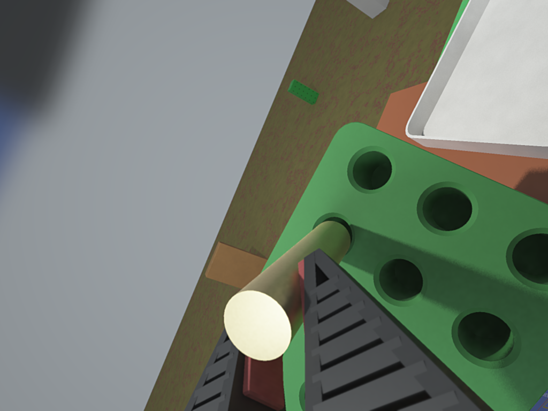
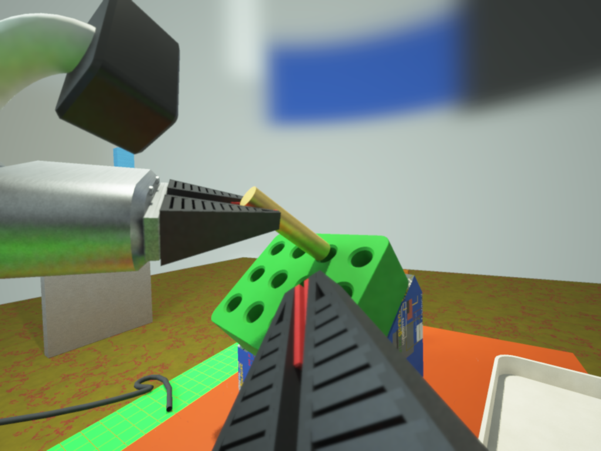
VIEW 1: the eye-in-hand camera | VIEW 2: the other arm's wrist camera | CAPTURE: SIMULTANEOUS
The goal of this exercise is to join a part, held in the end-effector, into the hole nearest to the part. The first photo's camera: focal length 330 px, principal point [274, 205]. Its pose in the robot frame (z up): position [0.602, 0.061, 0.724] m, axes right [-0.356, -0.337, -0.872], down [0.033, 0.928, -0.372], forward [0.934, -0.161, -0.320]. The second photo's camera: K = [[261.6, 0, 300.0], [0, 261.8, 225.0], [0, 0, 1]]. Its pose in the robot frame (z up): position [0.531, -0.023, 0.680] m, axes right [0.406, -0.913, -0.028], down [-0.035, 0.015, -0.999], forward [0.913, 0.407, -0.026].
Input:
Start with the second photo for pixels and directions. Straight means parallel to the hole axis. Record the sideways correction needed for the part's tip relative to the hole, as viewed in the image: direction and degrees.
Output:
Left, 16°
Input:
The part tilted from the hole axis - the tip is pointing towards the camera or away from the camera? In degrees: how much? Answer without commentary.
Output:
away, 3°
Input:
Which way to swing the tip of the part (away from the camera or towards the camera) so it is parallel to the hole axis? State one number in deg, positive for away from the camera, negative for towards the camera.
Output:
-3
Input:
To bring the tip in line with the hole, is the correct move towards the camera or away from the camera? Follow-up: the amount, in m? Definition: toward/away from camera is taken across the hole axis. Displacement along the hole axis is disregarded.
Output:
away, 0.0002 m
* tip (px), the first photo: [331, 239]
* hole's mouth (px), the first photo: [332, 235]
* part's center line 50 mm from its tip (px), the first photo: [291, 285]
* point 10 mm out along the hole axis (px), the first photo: [323, 235]
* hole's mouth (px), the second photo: [326, 253]
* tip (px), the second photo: [322, 251]
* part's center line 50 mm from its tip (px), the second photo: [274, 215]
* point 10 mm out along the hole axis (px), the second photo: [320, 244]
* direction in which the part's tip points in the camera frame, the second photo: [0.69, 0.53, 0.49]
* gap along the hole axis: 0.0037 m
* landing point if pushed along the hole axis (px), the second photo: [324, 254]
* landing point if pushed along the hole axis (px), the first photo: [334, 239]
